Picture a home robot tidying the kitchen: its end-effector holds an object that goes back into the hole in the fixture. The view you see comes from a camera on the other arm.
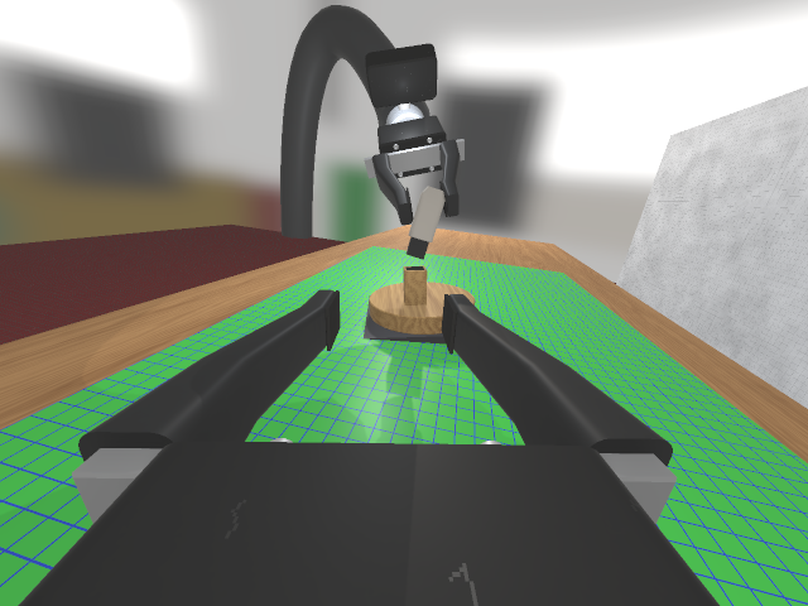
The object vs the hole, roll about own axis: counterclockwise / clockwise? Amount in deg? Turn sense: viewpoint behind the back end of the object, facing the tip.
Can't tell exactly from this view: somewhere between 17° clockwise and 17° counterclockwise. A closer look or another angle would help.

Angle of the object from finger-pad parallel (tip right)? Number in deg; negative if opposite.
-27

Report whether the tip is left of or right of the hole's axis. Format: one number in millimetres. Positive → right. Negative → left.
-0.4

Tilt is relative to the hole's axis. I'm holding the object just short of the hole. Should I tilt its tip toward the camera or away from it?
Away from the camera.

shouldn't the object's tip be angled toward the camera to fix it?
no

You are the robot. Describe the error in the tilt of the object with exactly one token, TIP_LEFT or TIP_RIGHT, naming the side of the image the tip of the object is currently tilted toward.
TIP_LEFT

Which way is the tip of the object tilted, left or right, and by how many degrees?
Left, 17 degrees

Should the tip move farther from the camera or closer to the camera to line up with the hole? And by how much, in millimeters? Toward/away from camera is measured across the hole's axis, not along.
Hard to tell from this view: somewhere between 7.0 mm closer and 11.0 mm farther. A closer look or another angle would help.
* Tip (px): [414, 256]
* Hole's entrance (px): [415, 268]
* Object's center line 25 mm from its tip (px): [423, 227]
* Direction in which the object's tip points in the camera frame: [-0.28, 0.93, 0.24]
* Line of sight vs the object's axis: 85°
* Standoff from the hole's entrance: 9.6 mm
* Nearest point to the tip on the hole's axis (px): [415, 257]
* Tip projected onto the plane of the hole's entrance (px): [414, 267]
